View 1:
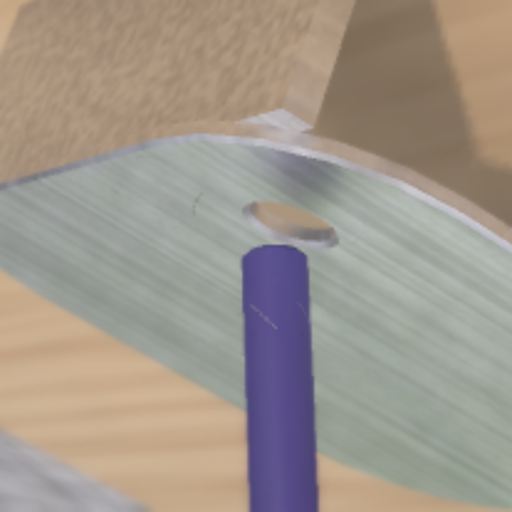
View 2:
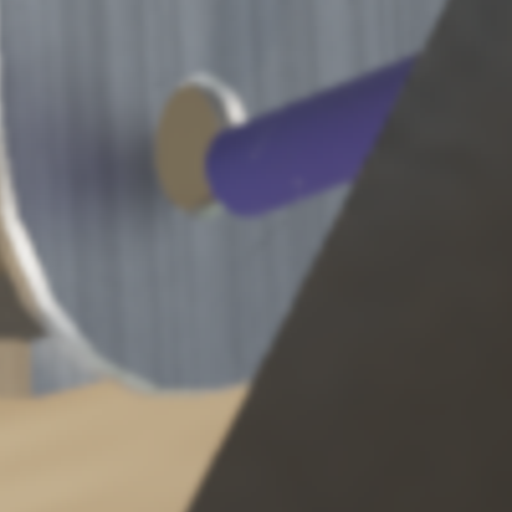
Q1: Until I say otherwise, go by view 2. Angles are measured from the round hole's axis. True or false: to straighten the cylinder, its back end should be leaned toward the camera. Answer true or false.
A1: false

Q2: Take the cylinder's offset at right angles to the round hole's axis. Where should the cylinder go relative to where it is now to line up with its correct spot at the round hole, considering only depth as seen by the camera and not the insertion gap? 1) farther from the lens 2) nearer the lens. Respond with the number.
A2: 1

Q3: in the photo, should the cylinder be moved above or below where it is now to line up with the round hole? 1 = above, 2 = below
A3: 1

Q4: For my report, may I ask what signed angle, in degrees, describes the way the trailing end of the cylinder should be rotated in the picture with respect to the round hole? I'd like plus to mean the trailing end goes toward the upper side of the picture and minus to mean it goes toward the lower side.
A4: -14°

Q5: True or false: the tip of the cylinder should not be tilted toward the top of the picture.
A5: False
